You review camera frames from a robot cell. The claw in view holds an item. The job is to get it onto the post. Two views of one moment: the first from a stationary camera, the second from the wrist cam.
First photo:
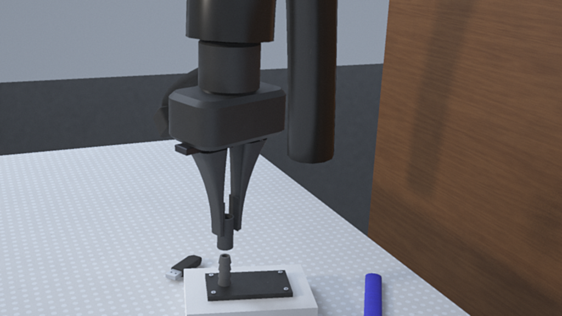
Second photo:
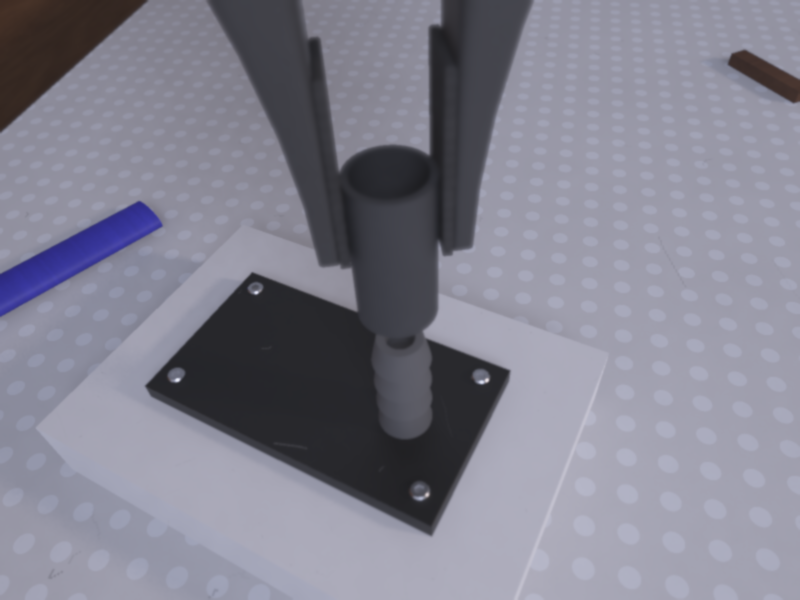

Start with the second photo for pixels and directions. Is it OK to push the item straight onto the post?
Yes. It's lined up and straight, so guide it straight on.
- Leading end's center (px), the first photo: [225, 247]
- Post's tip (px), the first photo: [224, 255]
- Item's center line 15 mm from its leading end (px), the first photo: [225, 231]
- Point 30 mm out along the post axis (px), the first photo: [225, 225]
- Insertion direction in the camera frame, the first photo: [-0.04, 0.95, 0.32]
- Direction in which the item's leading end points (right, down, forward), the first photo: [-0.04, 0.95, 0.32]
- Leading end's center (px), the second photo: [398, 307]
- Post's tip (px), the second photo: [400, 337]
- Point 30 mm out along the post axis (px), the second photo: [391, 218]
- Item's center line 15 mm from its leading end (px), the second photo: [393, 247]
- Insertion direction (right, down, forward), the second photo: [0.04, 0.67, 0.74]
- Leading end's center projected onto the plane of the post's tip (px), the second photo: [400, 337]
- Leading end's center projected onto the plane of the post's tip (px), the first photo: [224, 255]
